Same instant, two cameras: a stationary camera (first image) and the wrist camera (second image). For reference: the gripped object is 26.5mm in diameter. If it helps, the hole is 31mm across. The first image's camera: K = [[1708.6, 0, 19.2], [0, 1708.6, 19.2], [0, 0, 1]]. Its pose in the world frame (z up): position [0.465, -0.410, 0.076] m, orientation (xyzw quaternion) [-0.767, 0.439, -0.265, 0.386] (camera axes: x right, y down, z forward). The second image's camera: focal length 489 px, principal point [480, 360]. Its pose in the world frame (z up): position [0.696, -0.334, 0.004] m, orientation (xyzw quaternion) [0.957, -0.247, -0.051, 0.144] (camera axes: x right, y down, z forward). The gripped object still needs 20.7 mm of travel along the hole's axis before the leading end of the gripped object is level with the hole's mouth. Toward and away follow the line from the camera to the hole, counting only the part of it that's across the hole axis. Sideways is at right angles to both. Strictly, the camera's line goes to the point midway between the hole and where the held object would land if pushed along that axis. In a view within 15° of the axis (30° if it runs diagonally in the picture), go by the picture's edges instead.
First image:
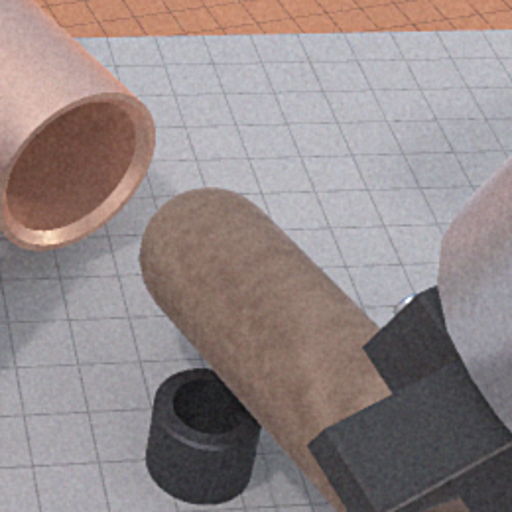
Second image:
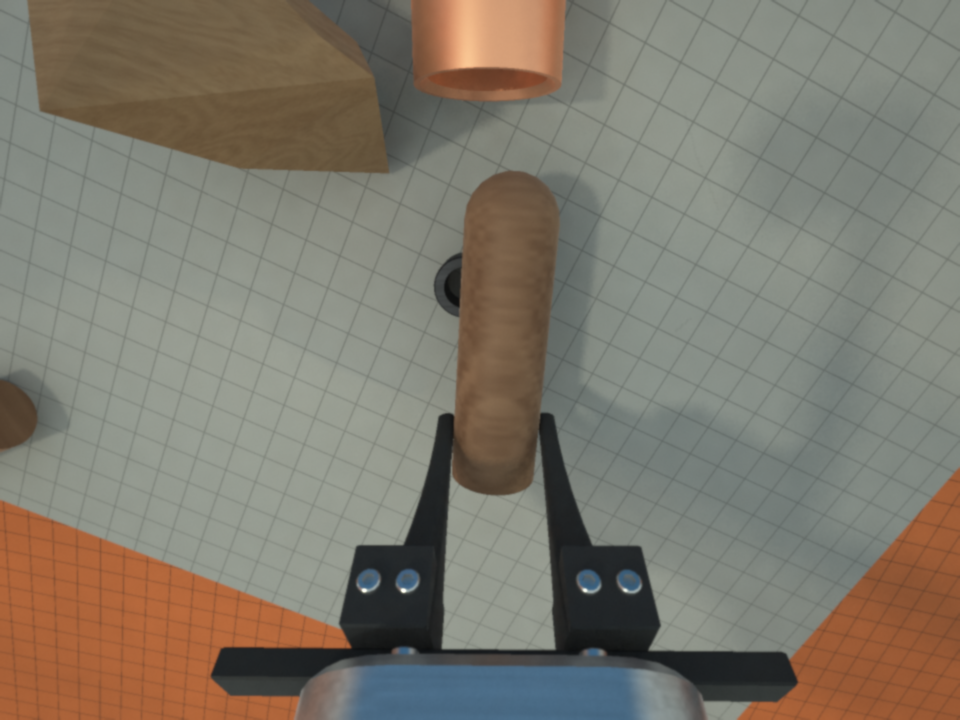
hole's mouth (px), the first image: [77, 173]
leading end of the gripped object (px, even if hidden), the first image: [172, 217]
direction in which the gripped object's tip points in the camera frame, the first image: [-0.48, -0.51, 0.71]
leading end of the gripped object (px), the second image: [515, 171]
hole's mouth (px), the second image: [487, 86]
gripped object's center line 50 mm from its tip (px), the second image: [502, 350]
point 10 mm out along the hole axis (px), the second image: [487, 128]
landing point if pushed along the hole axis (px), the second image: [518, 85]
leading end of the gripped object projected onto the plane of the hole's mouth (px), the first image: [110, 156]
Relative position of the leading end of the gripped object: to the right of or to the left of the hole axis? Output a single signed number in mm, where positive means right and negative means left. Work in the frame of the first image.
7.0
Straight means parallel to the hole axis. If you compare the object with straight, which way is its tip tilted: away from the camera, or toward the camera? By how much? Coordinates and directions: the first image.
Away from the camera, 3 degrees
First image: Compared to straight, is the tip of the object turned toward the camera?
No
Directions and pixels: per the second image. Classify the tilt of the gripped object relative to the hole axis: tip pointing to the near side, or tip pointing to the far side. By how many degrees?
far side, 1°
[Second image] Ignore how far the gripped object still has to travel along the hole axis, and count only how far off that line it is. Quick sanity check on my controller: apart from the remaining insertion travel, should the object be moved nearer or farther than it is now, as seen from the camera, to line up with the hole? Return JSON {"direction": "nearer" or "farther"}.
{"direction": "farther"}
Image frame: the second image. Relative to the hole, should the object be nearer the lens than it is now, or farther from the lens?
Farther
